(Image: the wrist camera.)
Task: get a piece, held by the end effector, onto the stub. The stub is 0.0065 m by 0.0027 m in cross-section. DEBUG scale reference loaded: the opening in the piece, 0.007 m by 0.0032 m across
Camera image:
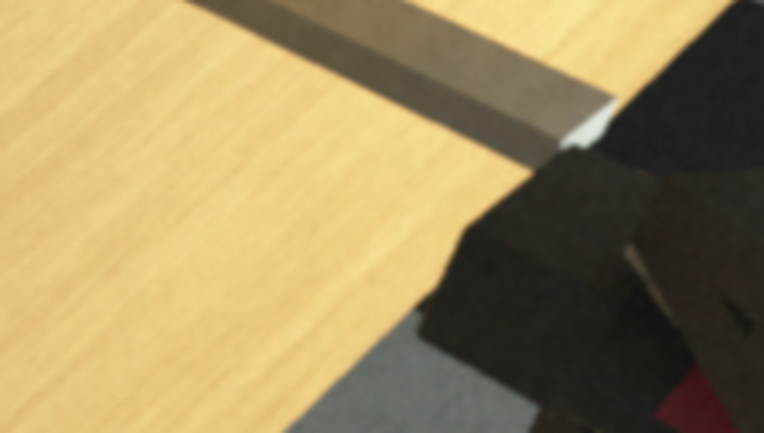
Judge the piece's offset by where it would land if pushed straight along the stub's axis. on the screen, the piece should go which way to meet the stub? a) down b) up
b

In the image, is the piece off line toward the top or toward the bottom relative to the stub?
Toward the bottom

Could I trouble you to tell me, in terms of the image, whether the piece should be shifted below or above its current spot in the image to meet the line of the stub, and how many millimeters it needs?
Above, 7 mm

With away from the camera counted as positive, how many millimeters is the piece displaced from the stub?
-5 mm

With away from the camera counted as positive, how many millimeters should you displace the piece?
5 mm

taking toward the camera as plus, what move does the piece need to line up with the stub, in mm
-5 mm
